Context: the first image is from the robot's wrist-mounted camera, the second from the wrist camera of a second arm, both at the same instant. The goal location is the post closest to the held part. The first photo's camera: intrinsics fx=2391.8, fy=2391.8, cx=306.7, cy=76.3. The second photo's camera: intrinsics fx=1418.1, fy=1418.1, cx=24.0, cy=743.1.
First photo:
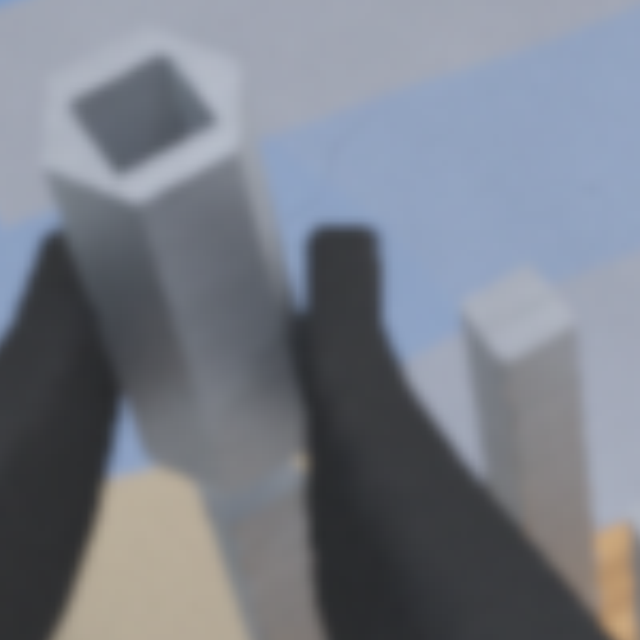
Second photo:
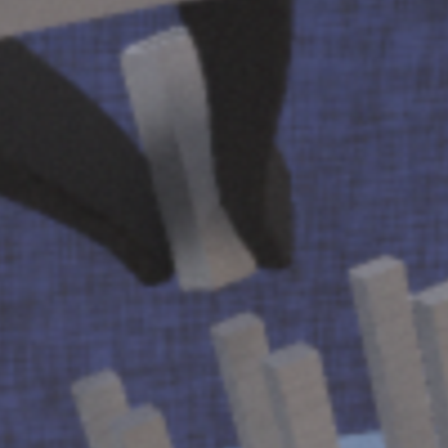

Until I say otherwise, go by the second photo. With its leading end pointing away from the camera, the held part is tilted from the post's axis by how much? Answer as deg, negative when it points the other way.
0
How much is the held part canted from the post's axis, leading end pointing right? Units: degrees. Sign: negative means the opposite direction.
0
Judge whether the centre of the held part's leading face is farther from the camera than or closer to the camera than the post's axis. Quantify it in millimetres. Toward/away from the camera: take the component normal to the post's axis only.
0 mm
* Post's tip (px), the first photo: (247, 471)
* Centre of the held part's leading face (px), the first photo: (230, 415)
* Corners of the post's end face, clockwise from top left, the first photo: (186, 461), (263, 416), (308, 481), (229, 527)
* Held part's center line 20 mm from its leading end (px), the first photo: (179, 242)
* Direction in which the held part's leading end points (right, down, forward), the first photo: [0.13, 0.64, 0.76]
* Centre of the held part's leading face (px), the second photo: (223, 274)
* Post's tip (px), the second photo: (235, 324)
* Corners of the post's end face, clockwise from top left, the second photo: (208, 327), (247, 311), (262, 320), (222, 336)
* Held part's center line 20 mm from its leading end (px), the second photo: (187, 134)
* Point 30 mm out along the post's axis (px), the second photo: (182, 116)
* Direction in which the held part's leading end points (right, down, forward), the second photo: [0.31, 0.80, 0.50]
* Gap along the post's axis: 8 mm
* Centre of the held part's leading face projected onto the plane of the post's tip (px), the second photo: (235, 324)
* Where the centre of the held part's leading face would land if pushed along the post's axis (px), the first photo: (248, 472)
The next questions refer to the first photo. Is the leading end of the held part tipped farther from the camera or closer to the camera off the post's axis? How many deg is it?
0°
